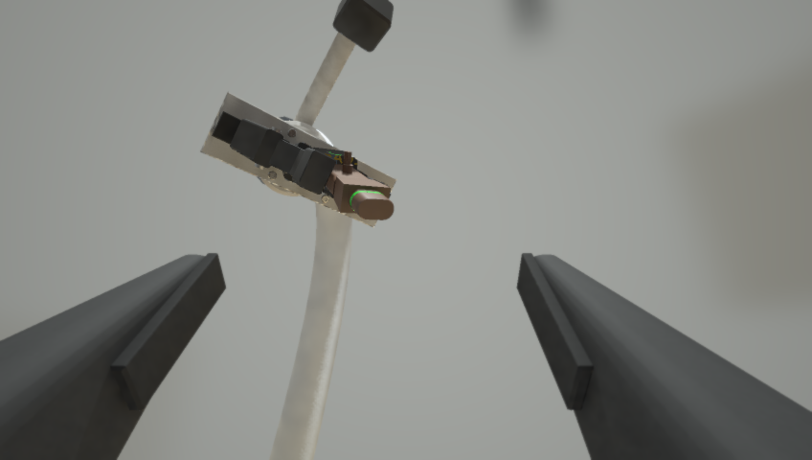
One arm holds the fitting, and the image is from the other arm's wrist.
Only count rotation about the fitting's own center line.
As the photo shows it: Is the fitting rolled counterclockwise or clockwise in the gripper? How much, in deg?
counterclockwise, 20°
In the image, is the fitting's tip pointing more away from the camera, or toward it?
toward
